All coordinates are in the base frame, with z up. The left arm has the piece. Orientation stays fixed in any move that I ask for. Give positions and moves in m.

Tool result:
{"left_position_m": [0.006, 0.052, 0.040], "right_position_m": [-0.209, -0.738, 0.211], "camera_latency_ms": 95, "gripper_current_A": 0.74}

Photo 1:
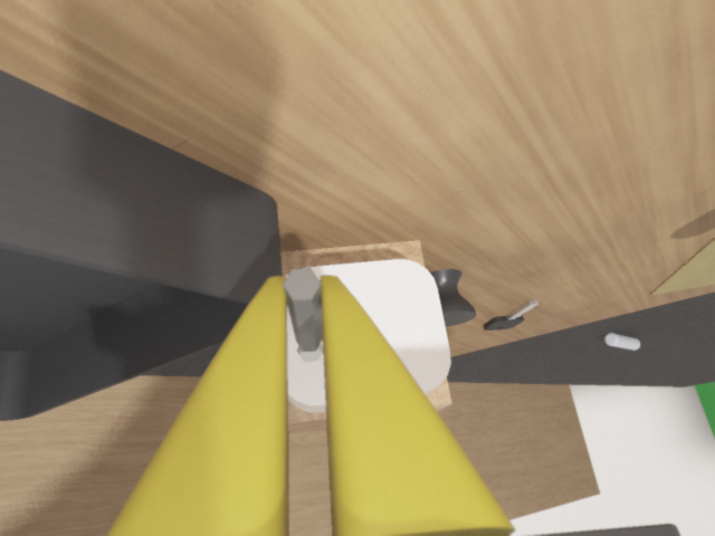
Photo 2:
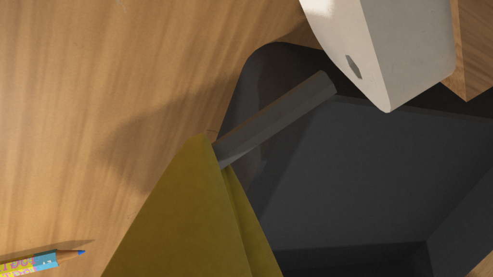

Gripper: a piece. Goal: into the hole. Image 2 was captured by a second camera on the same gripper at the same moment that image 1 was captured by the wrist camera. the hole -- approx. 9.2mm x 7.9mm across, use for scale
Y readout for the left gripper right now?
0.052 m
